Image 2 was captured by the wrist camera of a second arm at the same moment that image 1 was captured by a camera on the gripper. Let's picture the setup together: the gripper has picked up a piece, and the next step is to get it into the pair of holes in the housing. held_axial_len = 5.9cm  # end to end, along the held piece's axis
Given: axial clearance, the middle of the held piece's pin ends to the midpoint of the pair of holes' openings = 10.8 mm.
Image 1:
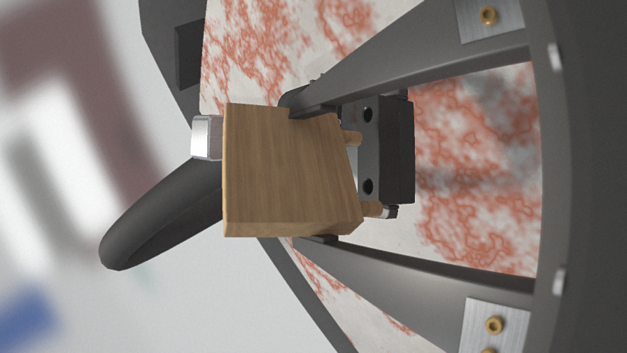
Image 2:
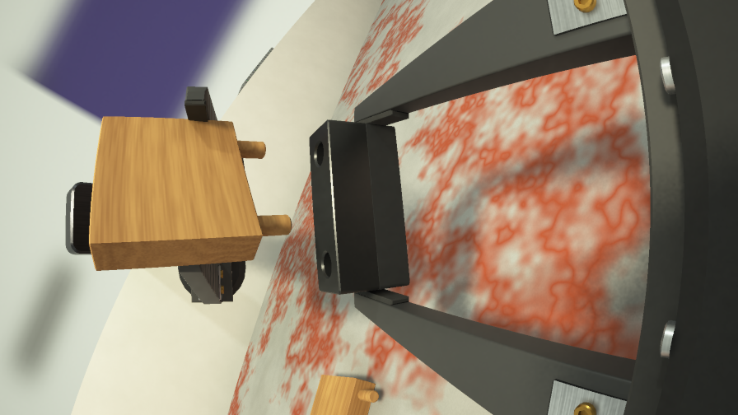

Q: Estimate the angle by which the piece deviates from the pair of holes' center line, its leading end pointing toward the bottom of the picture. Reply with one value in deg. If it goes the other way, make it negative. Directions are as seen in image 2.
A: 0
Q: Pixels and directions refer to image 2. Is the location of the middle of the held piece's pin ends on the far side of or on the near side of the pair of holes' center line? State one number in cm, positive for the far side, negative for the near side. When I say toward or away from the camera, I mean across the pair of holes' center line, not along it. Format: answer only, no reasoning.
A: 1.69
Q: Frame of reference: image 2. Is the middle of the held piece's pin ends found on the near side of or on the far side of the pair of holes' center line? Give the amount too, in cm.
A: 1.69 cm to the far side
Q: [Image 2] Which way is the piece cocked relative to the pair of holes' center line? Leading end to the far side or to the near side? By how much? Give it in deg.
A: 8° to the far side
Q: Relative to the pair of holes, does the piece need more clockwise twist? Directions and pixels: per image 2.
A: Yes.
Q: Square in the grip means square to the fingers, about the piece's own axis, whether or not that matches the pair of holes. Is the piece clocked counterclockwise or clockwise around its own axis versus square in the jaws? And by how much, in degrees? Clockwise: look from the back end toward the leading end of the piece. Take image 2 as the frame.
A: 32° counterclockwise
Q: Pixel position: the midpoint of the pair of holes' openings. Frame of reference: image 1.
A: (367, 150)
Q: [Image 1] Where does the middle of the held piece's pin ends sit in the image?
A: (369, 171)
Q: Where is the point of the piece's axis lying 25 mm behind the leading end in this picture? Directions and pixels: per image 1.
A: (313, 168)
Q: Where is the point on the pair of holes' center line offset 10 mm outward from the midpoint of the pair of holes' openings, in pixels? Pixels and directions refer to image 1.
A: (350, 149)
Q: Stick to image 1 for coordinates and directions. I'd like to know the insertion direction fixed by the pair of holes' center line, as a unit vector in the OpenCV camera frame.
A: [0.89, 0.01, 0.46]
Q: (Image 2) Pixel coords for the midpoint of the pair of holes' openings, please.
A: (322, 208)
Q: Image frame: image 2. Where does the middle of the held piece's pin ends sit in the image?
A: (274, 184)
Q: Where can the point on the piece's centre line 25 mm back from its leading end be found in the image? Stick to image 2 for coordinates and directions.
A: (202, 184)
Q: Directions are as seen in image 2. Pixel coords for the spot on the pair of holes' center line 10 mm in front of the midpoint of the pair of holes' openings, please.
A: (290, 208)
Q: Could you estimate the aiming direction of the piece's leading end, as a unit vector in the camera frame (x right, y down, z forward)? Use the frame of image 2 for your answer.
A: [0.81, -0.02, 0.59]
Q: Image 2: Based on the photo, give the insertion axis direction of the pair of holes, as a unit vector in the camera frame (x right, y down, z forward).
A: [0.88, -0.01, 0.47]
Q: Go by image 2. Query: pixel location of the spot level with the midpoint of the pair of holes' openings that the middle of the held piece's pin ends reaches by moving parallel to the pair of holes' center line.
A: (304, 184)
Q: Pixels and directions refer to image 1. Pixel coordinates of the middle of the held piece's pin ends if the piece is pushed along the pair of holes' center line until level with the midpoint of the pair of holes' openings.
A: (388, 171)
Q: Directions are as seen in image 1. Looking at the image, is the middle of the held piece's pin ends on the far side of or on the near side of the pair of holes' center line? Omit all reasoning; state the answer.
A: near side
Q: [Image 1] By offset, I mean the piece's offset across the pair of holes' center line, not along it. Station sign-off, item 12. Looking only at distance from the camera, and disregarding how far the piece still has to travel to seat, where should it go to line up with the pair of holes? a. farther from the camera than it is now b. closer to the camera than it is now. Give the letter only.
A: a
